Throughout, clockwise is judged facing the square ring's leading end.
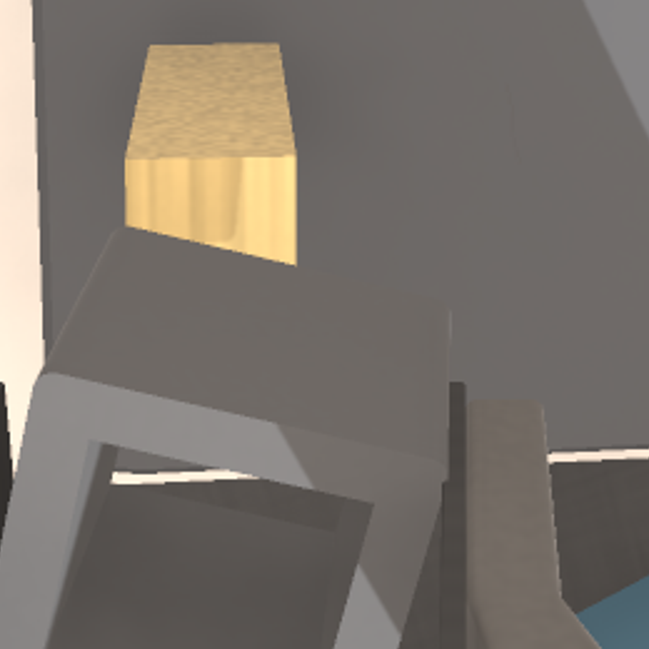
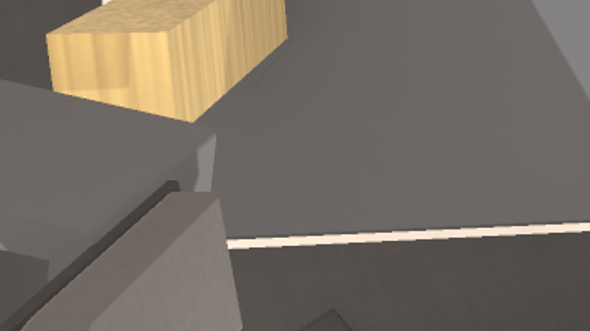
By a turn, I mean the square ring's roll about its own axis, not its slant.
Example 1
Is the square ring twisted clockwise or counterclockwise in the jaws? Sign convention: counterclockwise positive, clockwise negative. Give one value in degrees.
15
